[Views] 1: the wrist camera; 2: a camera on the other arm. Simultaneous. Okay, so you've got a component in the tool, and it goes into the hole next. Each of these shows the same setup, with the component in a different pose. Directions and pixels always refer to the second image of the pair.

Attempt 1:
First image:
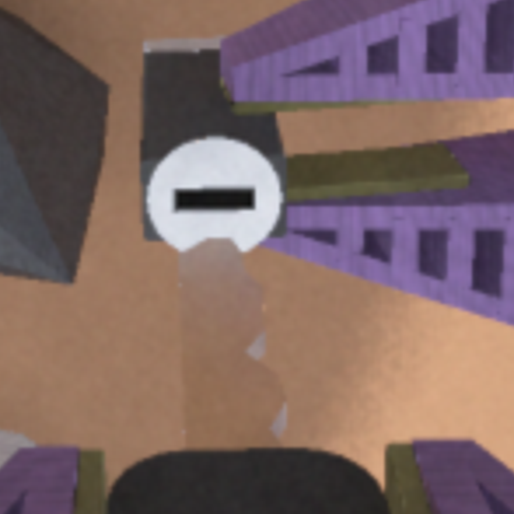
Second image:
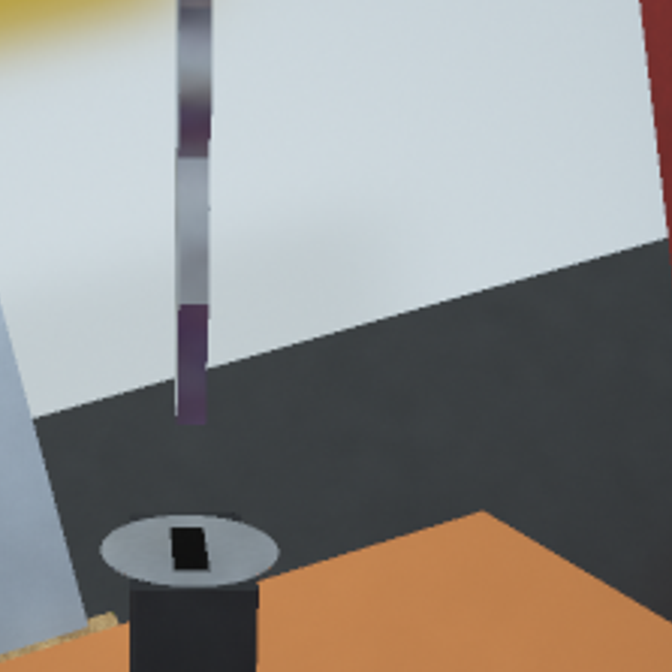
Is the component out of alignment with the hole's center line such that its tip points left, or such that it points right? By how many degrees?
0.0°
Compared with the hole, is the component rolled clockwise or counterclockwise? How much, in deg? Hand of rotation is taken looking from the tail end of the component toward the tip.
0.0°
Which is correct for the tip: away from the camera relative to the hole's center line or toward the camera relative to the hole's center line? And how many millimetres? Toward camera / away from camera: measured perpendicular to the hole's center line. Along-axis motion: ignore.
0 mm
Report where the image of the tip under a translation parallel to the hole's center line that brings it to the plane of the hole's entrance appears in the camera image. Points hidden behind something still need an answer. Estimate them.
(189, 548)

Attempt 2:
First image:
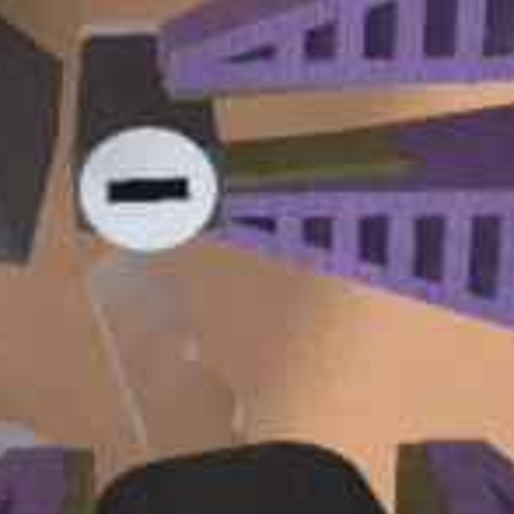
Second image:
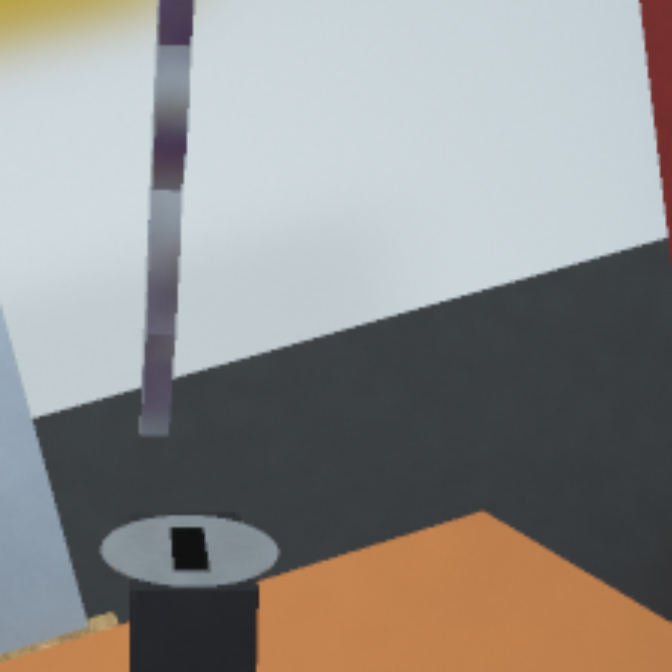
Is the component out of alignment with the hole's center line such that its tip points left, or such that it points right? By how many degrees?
2.6° left
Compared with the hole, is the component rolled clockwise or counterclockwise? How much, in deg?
0.0°
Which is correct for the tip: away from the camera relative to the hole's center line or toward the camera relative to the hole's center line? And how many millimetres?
3 mm away
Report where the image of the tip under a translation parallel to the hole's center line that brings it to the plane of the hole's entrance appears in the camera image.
(154, 534)

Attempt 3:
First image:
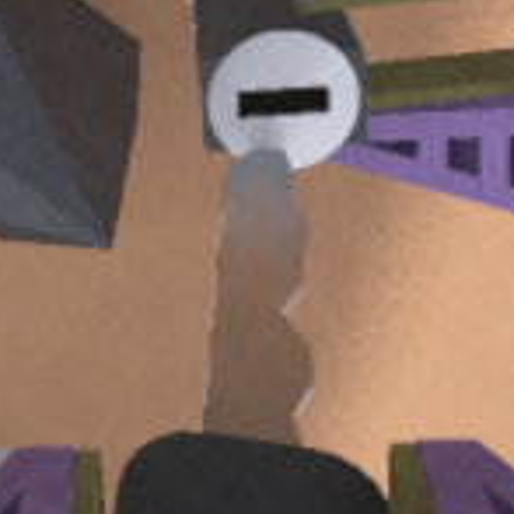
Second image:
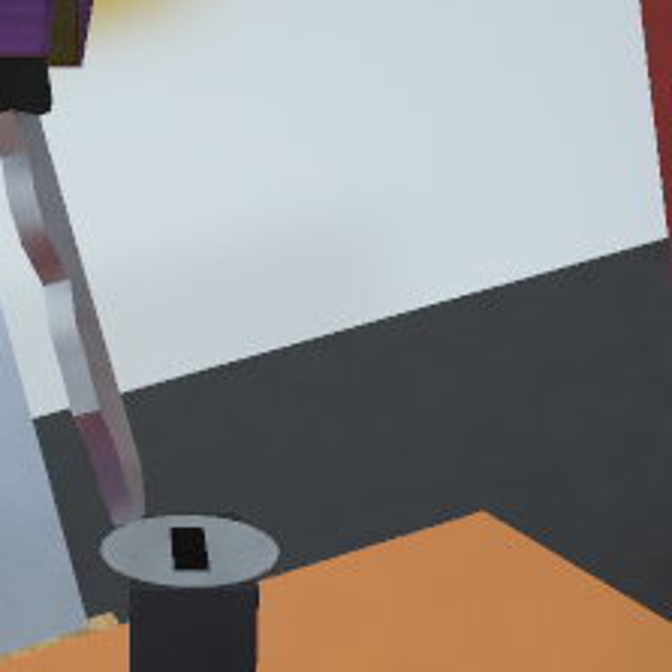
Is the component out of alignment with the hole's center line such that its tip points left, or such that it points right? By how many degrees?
15.9° right
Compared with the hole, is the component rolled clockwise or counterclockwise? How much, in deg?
10.2° clockwise
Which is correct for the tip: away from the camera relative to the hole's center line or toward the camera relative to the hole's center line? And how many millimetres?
1 mm away
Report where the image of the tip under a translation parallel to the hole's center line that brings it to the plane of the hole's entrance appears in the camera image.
(130, 540)

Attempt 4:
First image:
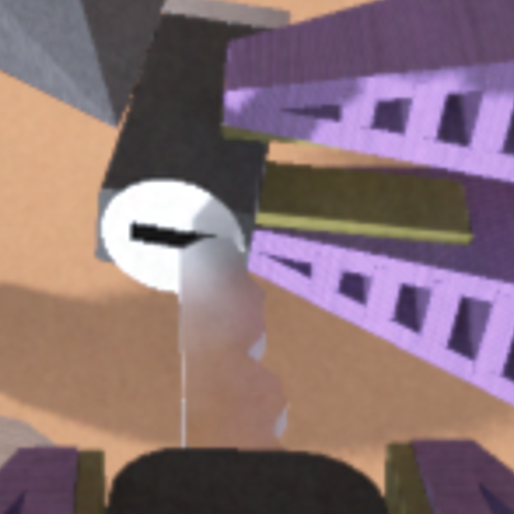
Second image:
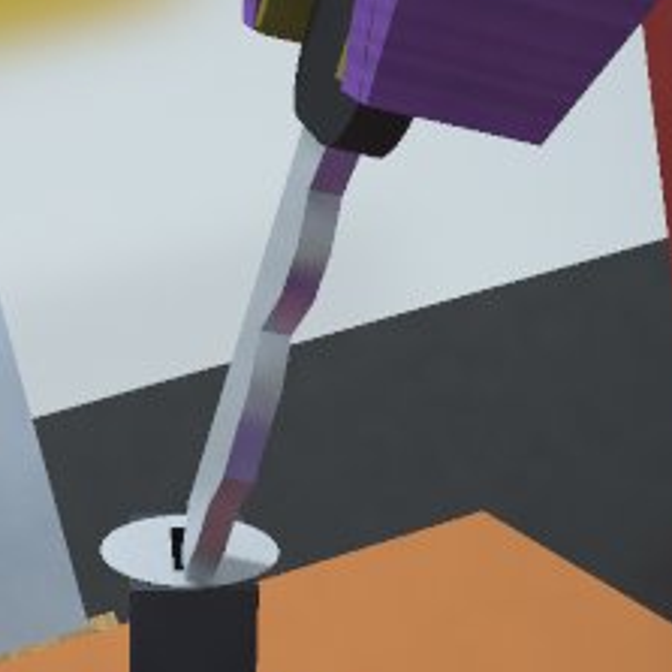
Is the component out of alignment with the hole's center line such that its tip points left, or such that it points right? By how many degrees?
14.4° left
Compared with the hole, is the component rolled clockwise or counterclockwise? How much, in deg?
3.3° counterclockwise
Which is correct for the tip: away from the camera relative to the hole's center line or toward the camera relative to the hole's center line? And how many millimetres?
5 mm toward
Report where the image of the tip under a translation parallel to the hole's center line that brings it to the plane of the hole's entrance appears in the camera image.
(196, 573)
